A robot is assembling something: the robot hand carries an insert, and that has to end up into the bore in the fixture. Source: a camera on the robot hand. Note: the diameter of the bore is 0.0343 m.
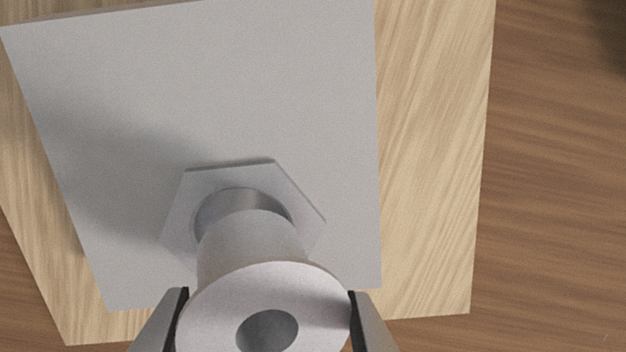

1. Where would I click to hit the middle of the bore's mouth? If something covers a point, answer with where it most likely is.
(241, 232)

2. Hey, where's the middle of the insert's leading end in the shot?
(249, 254)

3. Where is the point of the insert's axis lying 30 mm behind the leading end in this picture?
(265, 326)

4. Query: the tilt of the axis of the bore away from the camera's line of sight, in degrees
37°

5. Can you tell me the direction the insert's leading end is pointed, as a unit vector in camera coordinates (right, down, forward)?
[-0.20, -0.40, 0.90]

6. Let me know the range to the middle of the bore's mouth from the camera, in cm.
15.2 cm

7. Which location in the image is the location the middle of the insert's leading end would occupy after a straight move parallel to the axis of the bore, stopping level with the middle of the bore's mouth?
(252, 232)

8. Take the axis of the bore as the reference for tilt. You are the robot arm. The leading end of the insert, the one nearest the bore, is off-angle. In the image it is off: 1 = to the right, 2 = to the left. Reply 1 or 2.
2

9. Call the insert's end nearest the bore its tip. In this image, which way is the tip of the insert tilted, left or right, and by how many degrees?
Left, 12 degrees

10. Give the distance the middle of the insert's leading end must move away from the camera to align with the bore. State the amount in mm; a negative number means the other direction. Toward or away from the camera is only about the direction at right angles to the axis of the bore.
0.7

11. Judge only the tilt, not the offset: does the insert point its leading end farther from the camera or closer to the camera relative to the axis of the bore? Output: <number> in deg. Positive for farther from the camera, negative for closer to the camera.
2

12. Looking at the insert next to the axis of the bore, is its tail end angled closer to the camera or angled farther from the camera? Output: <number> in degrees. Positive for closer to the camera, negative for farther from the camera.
2
